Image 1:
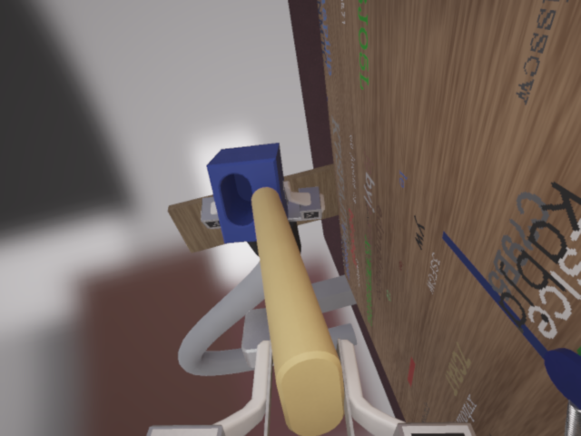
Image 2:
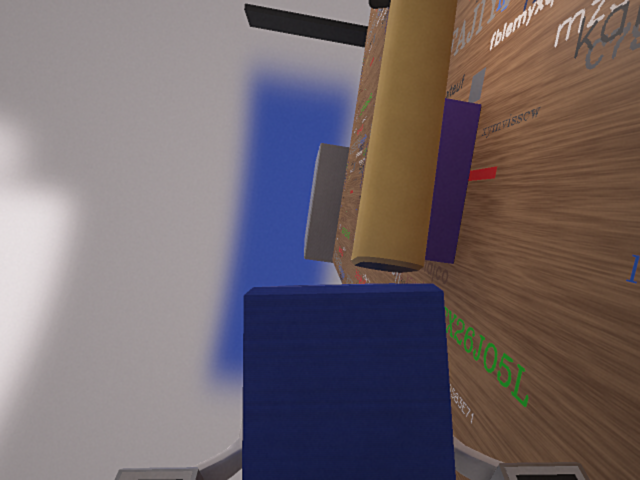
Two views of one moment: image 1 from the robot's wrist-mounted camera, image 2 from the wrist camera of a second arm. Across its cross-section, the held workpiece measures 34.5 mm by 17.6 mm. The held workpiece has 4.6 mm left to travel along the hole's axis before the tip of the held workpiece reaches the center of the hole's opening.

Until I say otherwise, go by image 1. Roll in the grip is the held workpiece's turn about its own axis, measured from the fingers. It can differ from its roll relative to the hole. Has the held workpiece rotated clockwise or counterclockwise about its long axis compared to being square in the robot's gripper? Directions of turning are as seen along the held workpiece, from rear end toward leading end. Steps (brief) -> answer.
Across its leading end, its midline runs from x=256, y=214 to x=279, y=209
Square in the fingers, that would run from x=256, y=213 to x=279, y=211
So it's rolled about 7° counterclockwise
Final answer: counterclockwise

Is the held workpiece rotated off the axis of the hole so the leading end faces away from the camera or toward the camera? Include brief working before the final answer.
Leading end at x=267, y=212
50 mm back along its center line: x=277, y=252
If it were straight, that would be at x=259, y=254
The difference has a component of 6.7 px toward the camera
At about 1.72 px/mm, that's 6.7 / 1.72 = 3.9 mm
Its rear end leans asin(3.9 / 50) = 4° that way, so its leading end points away from the camera
Final answer: away

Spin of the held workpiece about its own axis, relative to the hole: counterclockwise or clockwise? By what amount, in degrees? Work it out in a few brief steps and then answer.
Across its leading end, its midline runs from x=256, y=214 to x=279, y=209
Matched to the hole, that would run from x=256, y=214 to x=279, y=210
So it's rolled about 2° counterclockwise
Final answer: counterclockwise, 2 deg
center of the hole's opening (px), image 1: x=238, y=201
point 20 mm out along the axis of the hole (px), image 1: x=232, y=214
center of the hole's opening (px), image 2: x=319, y=285
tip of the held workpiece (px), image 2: x=382, y=267
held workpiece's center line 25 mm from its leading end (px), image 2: x=394, y=185
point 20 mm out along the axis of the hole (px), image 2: x=318, y=221
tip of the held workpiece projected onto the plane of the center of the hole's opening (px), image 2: x=383, y=283
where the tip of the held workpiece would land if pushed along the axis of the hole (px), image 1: x=268, y=209
